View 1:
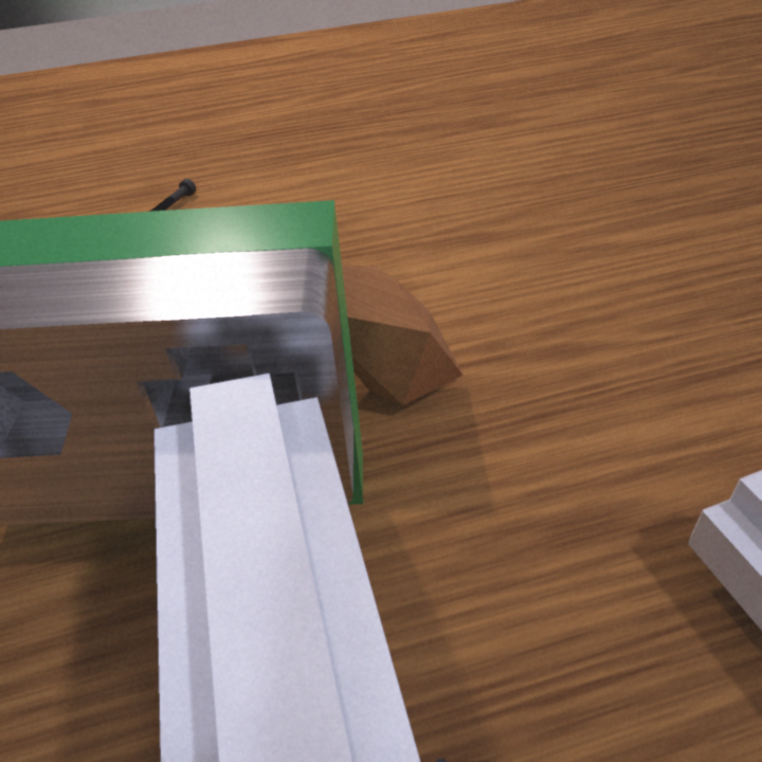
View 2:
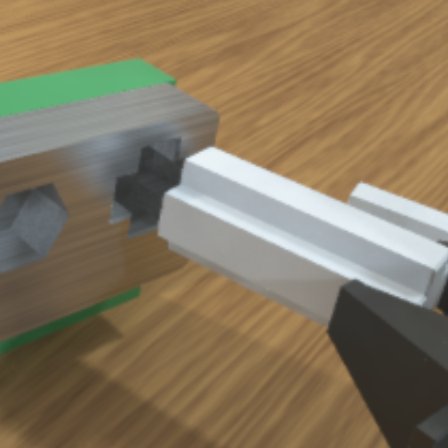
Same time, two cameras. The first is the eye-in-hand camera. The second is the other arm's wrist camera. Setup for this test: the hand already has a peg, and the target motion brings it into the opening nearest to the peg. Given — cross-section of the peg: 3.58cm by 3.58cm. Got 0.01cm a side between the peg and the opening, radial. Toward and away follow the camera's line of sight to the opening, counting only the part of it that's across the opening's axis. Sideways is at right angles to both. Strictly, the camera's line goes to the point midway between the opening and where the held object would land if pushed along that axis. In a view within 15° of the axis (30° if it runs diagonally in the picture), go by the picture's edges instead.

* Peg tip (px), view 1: (243, 435)
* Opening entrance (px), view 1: (224, 405)
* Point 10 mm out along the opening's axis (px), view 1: (218, 436)
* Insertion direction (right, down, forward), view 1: [-0.02, -0.69, 0.73]
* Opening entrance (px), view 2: (154, 188)
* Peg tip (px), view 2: (187, 196)
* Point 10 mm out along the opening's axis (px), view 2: (172, 201)
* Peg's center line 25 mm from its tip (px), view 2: (247, 224)
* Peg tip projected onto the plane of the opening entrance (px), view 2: (166, 182)
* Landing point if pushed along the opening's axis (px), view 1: (248, 401)
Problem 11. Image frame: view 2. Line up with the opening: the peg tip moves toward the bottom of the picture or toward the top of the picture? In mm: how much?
4 mm down
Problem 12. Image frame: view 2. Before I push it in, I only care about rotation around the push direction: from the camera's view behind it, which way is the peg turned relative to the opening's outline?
Clockwise
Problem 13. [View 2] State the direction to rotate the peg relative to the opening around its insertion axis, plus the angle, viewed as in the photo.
counterclockwise, 2°
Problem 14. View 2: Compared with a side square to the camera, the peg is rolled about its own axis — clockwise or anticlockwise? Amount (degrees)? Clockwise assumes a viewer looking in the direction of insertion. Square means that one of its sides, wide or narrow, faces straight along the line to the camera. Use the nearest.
30° anticlockwise
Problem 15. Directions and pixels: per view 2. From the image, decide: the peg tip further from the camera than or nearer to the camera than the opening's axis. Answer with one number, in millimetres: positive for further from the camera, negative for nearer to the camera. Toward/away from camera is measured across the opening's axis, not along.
4
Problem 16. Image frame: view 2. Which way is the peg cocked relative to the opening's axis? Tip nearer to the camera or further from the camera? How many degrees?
10° nearer
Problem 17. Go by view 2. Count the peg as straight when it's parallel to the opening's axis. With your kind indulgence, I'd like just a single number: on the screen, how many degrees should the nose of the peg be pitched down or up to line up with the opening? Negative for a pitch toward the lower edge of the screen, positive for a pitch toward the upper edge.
+9°
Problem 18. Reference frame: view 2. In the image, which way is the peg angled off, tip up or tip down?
Tip down
